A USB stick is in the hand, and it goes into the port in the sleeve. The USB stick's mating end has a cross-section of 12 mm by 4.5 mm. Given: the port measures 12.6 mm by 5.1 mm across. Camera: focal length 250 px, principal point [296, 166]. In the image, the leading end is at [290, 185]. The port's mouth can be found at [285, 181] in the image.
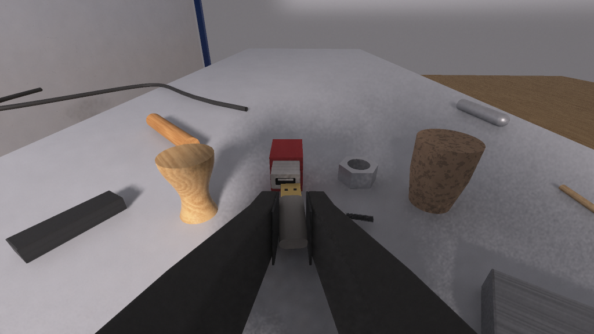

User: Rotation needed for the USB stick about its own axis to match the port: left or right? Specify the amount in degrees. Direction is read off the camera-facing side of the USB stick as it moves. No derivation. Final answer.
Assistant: 0°
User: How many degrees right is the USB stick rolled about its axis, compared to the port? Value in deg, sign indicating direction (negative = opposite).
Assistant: 0
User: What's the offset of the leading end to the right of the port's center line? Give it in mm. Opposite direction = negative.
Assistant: 3
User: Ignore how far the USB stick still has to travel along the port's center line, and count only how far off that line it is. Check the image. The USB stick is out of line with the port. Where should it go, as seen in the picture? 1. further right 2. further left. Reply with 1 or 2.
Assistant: 2
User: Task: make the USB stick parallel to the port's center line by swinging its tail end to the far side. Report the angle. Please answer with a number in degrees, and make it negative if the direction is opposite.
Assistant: -8
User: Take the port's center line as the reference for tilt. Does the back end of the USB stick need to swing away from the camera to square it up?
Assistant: No
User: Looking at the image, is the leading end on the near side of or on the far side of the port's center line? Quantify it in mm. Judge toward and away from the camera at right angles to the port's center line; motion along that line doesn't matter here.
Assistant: 2 mm to the far side
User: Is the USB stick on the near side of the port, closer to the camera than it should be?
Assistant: No
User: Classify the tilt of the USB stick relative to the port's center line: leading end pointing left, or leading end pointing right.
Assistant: Left
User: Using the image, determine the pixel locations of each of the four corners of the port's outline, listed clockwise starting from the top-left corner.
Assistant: [275, 178], [295, 178], [295, 184], [275, 184]
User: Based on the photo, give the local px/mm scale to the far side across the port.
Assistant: 1.4
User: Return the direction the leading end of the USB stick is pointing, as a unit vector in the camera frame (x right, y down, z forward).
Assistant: [-0.06, -0.61, 0.79]
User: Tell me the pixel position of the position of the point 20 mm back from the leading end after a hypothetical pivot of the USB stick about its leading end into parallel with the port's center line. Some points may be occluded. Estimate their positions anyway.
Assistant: [289, 206]
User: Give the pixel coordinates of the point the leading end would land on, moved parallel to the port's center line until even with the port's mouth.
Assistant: [290, 184]
